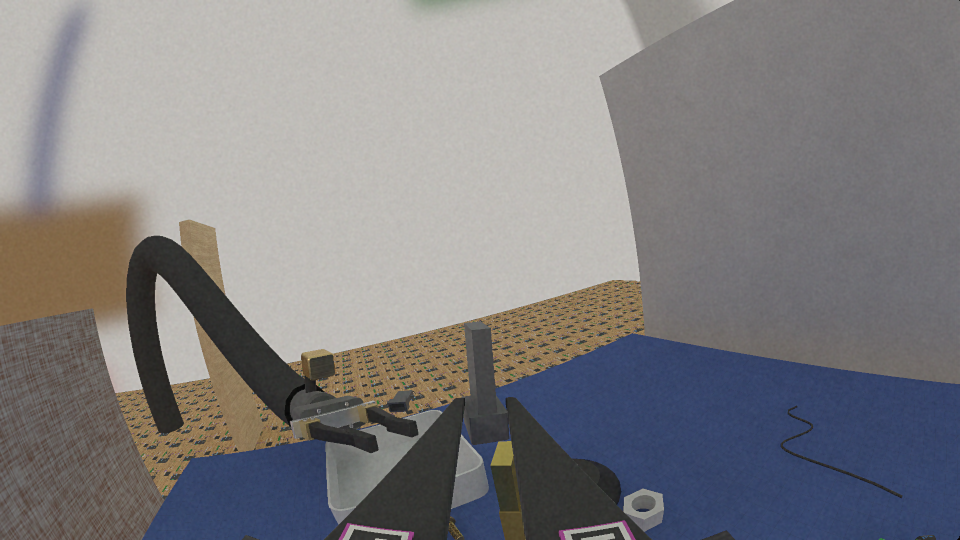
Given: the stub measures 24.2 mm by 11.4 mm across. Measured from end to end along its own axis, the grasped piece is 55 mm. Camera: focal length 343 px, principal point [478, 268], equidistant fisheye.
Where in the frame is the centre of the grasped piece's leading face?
[485, 429]
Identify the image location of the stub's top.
[504, 452]
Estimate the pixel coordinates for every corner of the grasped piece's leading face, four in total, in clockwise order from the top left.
[463, 420], [496, 416], [510, 439], [472, 445]
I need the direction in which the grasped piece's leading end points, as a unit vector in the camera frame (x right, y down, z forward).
[0.08, 1.00, -0.03]
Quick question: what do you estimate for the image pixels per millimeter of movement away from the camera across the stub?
1.0
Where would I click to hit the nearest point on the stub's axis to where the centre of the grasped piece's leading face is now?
[497, 416]
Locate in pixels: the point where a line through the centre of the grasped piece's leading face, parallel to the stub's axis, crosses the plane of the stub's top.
[492, 467]
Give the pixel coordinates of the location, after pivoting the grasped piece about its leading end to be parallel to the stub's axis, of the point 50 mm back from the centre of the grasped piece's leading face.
[467, 338]
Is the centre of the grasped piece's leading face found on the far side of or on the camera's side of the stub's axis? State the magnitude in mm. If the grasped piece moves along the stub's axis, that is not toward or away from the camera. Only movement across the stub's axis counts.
camera's side, 12 mm
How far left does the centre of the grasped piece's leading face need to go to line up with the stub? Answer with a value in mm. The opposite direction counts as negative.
-8
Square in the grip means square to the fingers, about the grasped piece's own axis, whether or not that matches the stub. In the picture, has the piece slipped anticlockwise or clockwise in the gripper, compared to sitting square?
anticlockwise
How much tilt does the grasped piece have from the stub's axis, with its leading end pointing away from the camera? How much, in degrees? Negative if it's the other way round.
-5
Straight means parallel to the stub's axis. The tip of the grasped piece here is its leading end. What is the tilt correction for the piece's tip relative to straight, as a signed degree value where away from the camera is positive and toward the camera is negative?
+5°
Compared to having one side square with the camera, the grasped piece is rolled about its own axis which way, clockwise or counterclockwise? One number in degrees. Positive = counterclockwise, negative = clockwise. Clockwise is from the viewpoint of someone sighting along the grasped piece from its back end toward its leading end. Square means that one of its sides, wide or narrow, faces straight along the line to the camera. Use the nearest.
9
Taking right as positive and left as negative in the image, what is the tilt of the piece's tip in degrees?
-6°
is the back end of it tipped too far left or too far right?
right
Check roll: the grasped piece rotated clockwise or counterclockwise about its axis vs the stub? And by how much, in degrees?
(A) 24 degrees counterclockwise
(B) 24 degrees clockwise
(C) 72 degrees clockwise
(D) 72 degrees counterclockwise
A
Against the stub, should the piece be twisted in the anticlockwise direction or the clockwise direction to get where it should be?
clockwise
